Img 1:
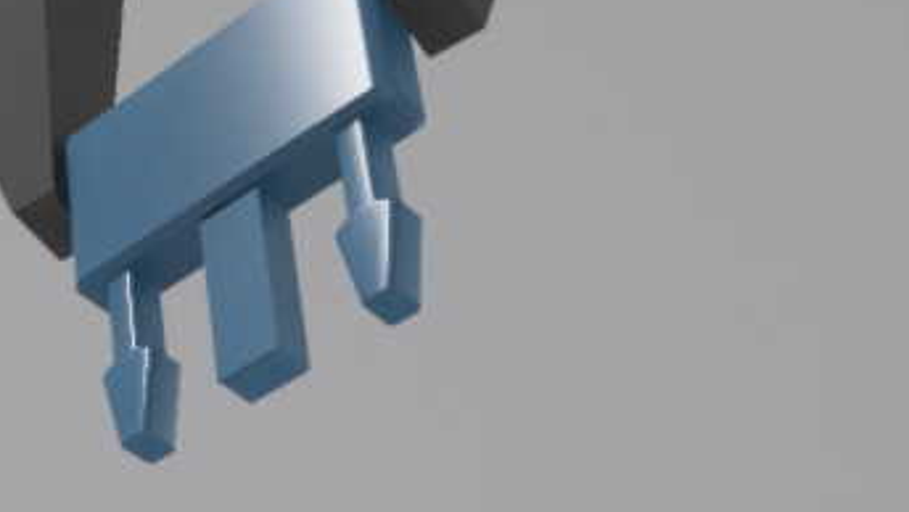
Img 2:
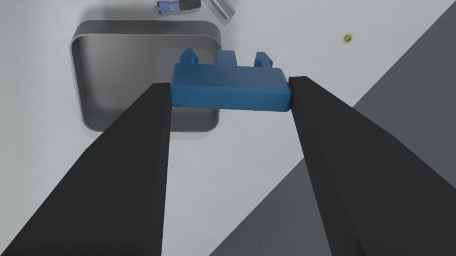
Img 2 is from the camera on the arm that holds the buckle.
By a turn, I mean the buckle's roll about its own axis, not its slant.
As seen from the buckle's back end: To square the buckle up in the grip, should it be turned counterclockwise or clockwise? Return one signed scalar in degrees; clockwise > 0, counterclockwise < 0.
-6
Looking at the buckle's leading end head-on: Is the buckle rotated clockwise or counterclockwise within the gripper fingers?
counterclockwise
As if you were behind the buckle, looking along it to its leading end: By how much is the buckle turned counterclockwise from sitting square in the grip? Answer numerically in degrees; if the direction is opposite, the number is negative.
-6
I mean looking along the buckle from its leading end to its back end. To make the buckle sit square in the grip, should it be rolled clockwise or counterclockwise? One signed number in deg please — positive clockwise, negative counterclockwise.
6
